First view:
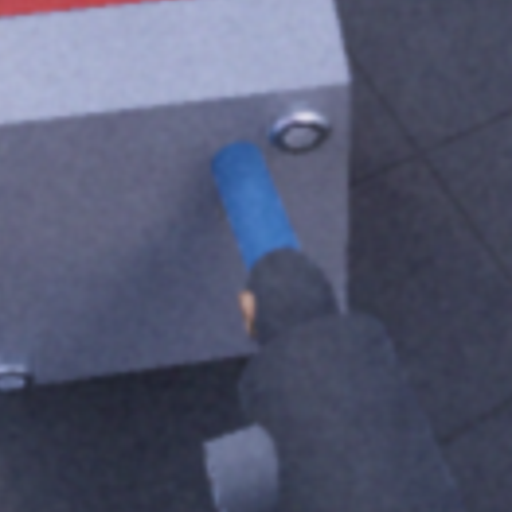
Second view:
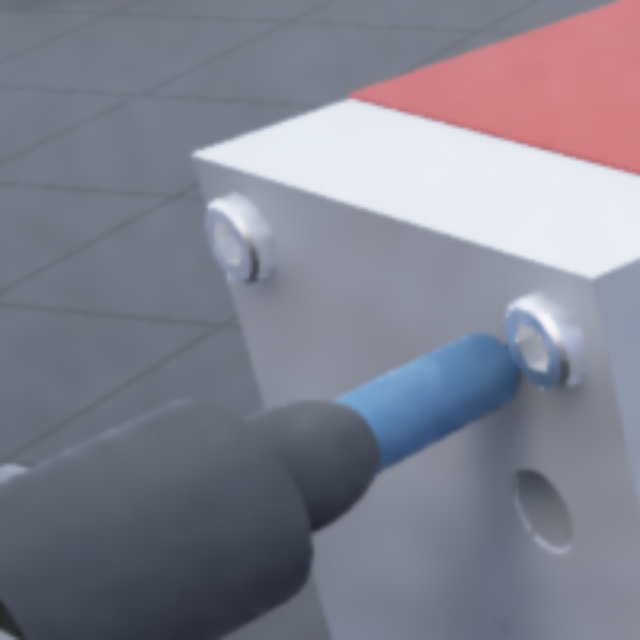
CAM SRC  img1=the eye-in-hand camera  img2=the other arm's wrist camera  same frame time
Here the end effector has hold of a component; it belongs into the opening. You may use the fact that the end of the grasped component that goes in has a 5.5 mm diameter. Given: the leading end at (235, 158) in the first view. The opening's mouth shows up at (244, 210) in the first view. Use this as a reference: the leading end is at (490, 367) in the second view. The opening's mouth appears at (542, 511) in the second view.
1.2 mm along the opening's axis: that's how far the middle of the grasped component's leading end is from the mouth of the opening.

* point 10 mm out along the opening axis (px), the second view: (428, 567)
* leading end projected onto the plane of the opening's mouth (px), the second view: (504, 361)
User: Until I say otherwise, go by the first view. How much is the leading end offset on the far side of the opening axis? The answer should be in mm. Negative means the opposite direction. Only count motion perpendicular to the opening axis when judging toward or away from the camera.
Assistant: -11.7
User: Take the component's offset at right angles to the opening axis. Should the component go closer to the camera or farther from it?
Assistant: Farther
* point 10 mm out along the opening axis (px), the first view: (253, 292)
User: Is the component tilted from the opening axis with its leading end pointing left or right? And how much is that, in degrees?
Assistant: 11.9° left
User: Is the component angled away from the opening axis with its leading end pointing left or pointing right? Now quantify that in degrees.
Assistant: 11.9° left
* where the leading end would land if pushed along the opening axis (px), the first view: (234, 149)
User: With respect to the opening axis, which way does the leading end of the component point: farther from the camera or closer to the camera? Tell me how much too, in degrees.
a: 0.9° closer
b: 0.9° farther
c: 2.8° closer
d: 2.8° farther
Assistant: d
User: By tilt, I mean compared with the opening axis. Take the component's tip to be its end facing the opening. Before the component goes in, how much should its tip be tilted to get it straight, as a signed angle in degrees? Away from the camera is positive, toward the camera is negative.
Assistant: -2.8°
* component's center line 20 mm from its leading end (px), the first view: (297, 321)
